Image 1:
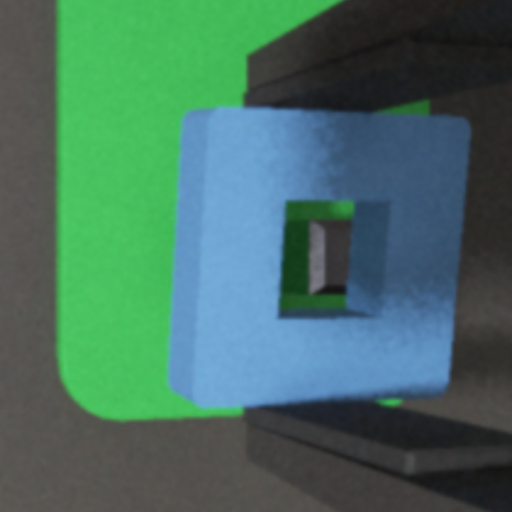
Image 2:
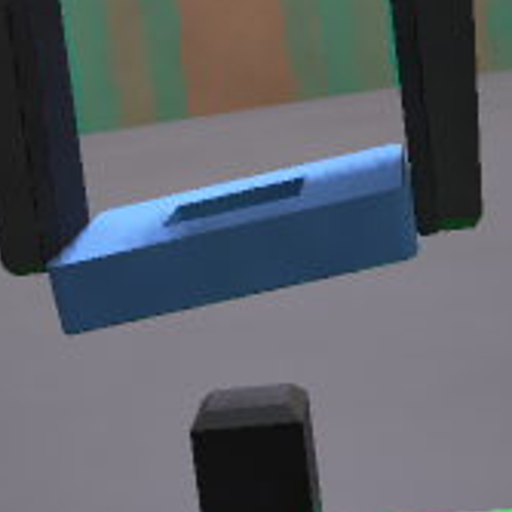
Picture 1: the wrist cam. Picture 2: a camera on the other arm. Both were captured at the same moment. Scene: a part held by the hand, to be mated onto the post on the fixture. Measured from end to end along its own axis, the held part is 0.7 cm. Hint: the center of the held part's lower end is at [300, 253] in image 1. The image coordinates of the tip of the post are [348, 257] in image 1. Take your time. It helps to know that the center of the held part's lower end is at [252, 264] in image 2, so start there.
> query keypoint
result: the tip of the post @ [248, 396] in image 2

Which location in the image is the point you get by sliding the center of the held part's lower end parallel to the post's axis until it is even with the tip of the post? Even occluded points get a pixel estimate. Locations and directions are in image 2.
[264, 360]

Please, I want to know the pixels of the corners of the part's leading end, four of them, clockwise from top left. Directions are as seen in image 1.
[181, 108], [431, 118], [408, 384], [165, 393]

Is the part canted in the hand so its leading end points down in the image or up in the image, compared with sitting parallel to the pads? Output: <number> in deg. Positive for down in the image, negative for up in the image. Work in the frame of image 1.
-7

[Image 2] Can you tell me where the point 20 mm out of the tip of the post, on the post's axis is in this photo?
[223, 203]

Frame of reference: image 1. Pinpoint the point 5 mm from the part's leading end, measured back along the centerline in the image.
[323, 258]

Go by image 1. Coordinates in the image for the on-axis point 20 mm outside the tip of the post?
[449, 257]

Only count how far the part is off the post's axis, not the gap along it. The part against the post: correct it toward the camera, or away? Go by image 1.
away

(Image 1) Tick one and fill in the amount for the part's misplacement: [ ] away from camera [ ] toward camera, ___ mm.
Toward camera, 15.1 mm

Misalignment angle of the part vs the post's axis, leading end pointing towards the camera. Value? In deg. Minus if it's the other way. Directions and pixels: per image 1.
0

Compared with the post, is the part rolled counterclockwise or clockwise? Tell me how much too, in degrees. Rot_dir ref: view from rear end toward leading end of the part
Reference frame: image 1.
0°

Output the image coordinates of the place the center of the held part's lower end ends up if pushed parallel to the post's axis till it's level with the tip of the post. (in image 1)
[256, 253]

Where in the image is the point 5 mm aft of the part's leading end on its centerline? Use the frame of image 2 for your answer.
[241, 220]

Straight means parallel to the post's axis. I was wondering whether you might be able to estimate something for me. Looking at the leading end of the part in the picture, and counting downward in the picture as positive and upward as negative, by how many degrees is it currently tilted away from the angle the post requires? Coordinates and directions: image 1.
-7°

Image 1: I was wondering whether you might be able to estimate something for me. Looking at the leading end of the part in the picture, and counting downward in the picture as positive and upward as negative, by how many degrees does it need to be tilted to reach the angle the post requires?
+7°

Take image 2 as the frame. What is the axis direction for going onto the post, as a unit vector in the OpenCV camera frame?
[0.13, 0.99, 0.11]
